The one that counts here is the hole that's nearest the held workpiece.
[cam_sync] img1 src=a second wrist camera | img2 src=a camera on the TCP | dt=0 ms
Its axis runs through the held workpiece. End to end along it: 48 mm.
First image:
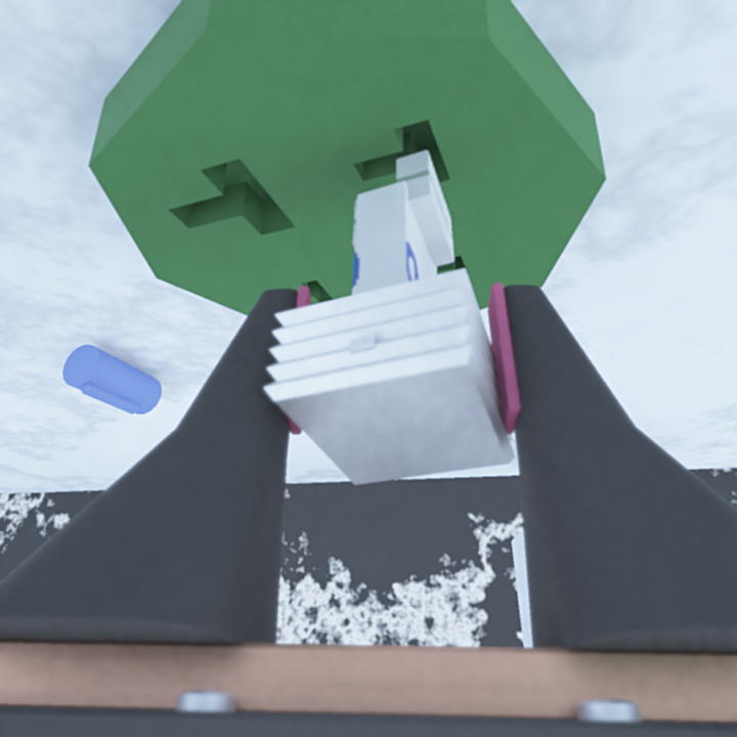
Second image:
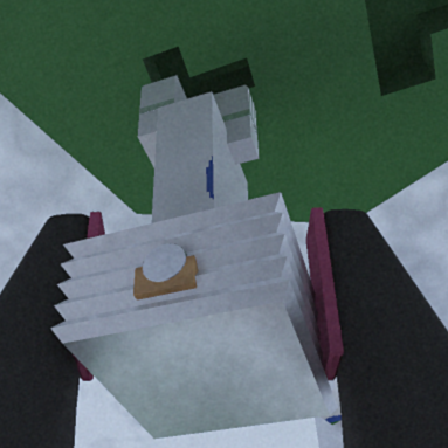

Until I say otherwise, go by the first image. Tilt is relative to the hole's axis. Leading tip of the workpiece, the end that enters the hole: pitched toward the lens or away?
Away
